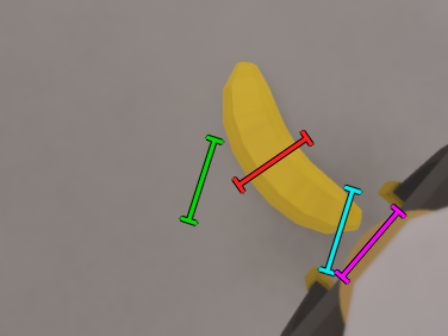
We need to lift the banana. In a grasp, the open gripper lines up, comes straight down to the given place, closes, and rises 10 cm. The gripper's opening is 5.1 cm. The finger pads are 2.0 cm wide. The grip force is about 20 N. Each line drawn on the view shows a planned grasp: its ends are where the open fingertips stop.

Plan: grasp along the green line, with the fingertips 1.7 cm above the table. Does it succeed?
No.
